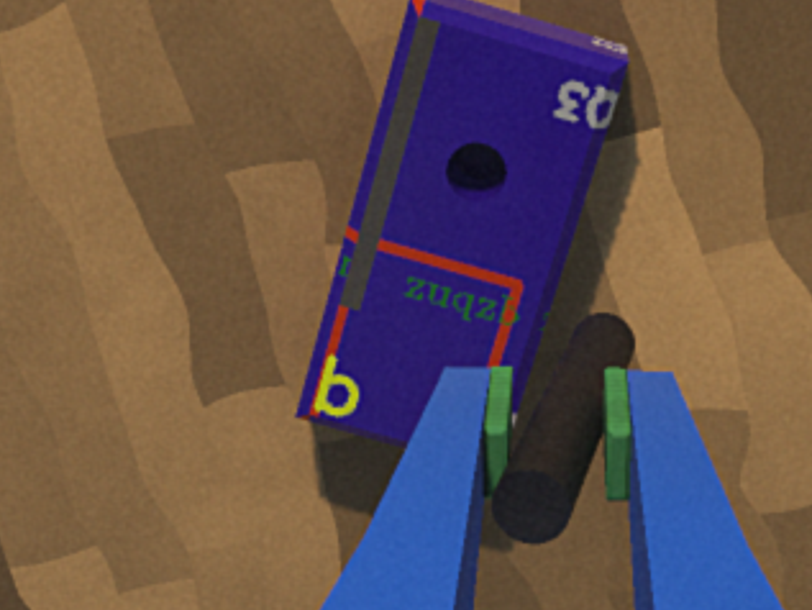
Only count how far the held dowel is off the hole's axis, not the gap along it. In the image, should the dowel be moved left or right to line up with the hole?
Left

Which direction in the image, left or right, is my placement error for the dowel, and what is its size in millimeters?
Right, 16.8 mm

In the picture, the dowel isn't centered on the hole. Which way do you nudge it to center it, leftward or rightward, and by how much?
Leftward, 16.8 mm

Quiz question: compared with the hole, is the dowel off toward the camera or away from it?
Away from it

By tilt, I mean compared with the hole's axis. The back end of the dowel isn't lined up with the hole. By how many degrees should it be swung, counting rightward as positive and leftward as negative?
+9°
